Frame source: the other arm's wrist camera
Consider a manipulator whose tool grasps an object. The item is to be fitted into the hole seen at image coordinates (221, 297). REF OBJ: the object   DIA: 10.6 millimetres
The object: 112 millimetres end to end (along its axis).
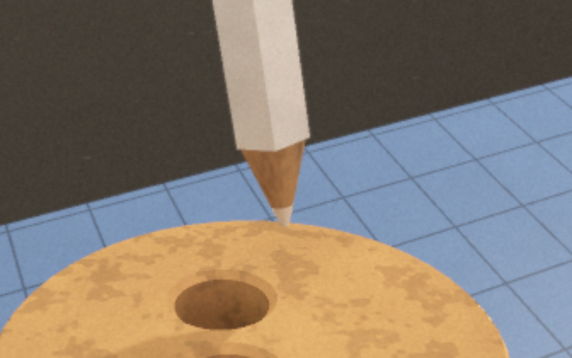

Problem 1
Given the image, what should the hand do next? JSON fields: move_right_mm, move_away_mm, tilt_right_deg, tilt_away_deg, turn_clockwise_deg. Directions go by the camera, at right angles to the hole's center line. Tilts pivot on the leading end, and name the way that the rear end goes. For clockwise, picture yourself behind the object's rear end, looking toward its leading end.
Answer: {"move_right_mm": -8.5, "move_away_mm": 0.7, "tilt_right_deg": 9, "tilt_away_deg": 1, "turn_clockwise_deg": 0}
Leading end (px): (285, 224)
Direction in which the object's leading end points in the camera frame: [0.15, 0.92, 0.35]
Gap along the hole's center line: 12 mm
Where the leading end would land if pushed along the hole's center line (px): (283, 300)
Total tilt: 9°
